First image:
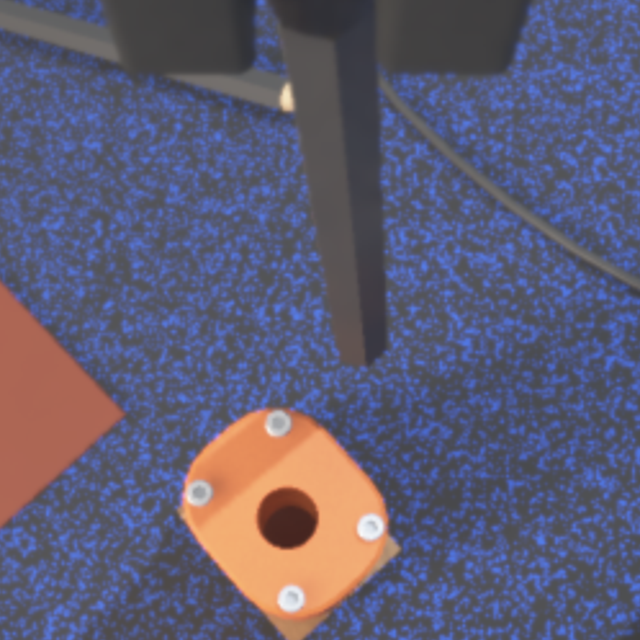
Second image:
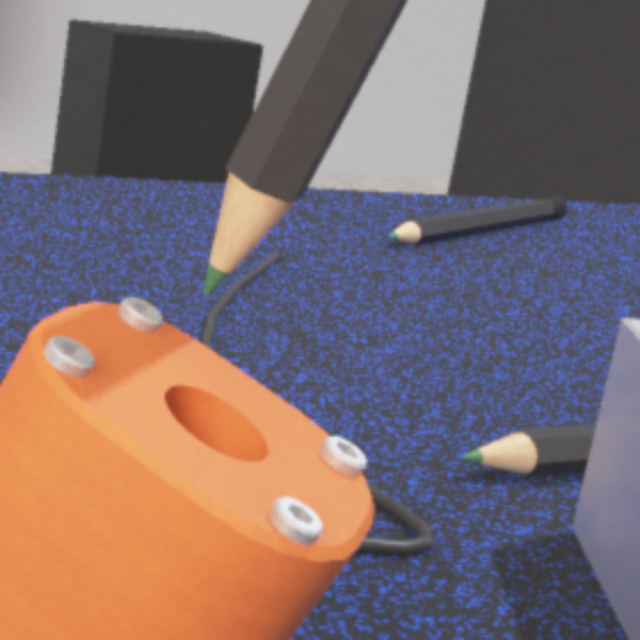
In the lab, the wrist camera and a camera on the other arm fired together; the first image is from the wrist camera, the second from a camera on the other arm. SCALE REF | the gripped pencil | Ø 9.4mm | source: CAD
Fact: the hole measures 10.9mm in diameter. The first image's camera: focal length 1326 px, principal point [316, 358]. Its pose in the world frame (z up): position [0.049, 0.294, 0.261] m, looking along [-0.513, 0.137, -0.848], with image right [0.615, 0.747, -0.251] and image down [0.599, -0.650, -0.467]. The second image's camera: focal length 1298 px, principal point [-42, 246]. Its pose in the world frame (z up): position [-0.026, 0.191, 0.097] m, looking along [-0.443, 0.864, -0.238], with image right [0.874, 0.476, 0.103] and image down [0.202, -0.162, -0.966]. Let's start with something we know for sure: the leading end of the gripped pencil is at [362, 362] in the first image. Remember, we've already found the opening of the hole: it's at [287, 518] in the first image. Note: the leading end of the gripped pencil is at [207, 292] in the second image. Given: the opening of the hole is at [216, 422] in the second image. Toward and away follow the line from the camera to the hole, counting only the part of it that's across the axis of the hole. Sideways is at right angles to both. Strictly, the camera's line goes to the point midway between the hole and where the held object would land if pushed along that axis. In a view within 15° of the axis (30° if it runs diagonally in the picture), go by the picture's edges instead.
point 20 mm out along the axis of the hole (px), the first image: [284, 506]
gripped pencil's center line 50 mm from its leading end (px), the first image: [353, 276]
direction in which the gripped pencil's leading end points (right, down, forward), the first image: [0.06, 0.24, 0.97]
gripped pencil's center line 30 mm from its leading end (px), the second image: [330, 54]
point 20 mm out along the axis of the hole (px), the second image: [332, 246]
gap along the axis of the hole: 0 mm
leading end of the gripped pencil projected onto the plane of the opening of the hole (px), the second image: [206, 293]
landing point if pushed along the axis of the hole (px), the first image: [362, 362]

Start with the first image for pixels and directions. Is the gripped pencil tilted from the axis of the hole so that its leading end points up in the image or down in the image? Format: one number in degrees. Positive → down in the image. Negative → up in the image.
2.2

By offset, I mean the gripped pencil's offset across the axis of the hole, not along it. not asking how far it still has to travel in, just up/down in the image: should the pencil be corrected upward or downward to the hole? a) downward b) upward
a

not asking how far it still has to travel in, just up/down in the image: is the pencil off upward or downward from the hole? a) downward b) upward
b

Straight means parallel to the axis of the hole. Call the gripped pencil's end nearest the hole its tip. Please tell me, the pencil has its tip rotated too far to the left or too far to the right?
Too far to the right.
